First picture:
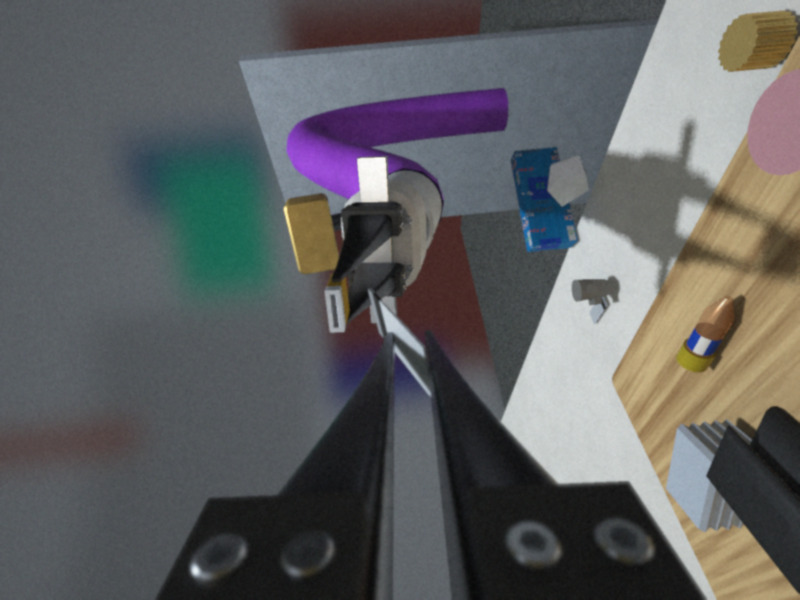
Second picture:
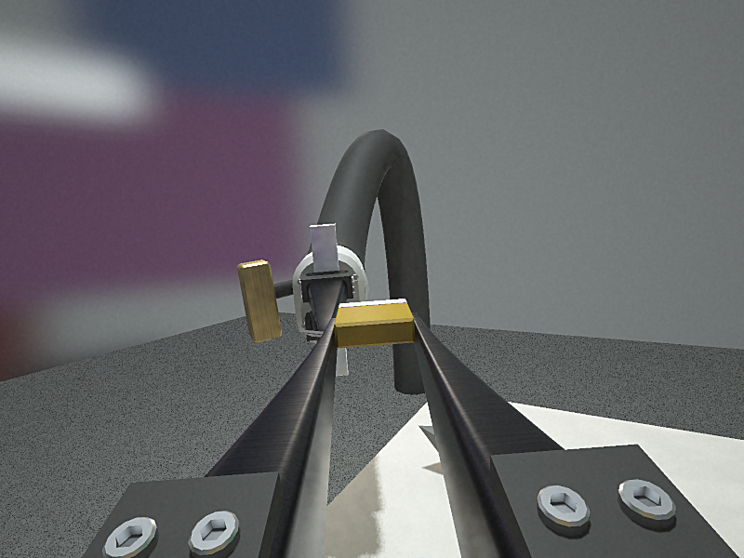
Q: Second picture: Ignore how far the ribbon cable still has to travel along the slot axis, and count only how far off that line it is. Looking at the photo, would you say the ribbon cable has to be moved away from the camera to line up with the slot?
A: No

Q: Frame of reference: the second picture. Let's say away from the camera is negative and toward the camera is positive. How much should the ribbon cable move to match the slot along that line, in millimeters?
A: +32 mm

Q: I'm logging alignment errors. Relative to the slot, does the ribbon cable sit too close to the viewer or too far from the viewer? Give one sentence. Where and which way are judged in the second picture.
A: It sits too far from the viewer.

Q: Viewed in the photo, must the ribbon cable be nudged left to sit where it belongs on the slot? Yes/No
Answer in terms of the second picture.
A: No

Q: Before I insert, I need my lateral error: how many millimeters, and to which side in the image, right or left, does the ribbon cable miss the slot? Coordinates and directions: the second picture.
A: 20 mm, left

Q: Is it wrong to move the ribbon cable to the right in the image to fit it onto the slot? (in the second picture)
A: No

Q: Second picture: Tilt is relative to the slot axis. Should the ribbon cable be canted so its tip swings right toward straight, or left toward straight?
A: Right

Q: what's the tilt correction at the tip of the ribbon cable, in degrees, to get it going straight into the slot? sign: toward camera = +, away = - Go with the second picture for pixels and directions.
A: -21°

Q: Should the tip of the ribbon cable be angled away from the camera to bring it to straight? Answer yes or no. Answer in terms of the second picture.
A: yes
